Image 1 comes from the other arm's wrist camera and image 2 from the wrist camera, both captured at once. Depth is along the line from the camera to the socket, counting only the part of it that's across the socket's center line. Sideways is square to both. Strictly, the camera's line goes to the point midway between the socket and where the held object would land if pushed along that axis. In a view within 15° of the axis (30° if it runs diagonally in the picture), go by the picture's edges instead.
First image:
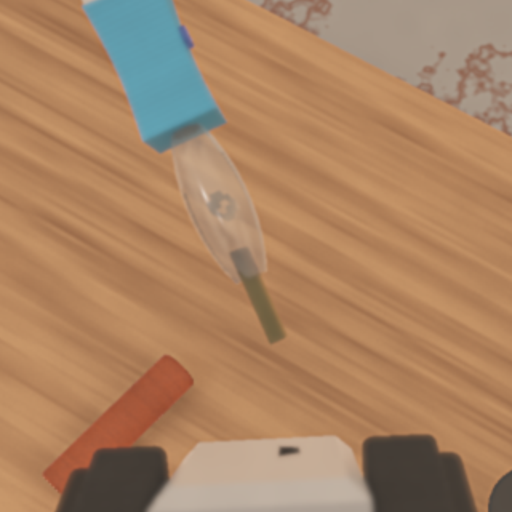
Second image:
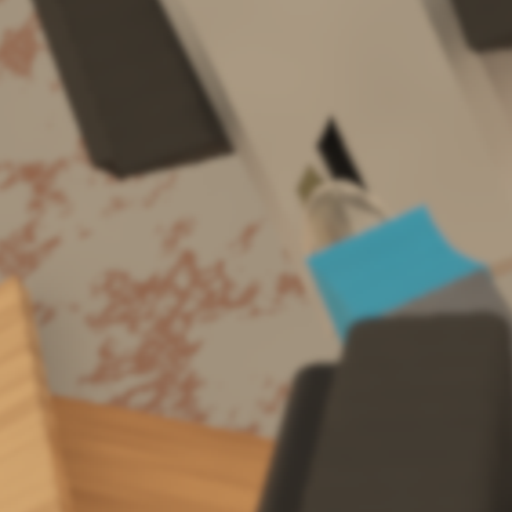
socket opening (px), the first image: (289, 450)
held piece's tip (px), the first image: (279, 339)
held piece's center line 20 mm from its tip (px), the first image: (198, 158)
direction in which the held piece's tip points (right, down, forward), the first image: [0.41, 0.91, 0.09]
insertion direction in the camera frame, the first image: [0.05, 0.99, 0.10]
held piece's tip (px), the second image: (317, 213)
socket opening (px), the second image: (342, 169)
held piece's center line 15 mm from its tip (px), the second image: (367, 272)
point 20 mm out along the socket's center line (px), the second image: (304, 283)
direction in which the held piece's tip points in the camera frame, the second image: [-0.33, -0.27, 0.90]
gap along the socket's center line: 11.7 mm
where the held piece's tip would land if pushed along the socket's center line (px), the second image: (339, 151)
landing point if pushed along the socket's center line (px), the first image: (285, 452)

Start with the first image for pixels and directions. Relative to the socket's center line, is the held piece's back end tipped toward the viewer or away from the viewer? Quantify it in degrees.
0.6° away

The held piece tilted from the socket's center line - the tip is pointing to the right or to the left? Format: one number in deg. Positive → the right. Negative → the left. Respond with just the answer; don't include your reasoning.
+21.1

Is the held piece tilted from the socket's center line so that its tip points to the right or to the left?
right

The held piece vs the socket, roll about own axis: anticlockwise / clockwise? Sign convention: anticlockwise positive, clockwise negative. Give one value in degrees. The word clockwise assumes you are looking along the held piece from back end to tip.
-2.7

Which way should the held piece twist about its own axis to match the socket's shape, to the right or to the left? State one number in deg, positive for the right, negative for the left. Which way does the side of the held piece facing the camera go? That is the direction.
+2.7

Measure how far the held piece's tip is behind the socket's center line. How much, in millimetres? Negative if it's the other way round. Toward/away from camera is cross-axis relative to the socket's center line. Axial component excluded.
-1.3

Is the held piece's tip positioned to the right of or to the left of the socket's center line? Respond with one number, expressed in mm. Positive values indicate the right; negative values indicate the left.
-0.4

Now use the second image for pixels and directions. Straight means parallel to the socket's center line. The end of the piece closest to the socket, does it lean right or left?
It leans left.
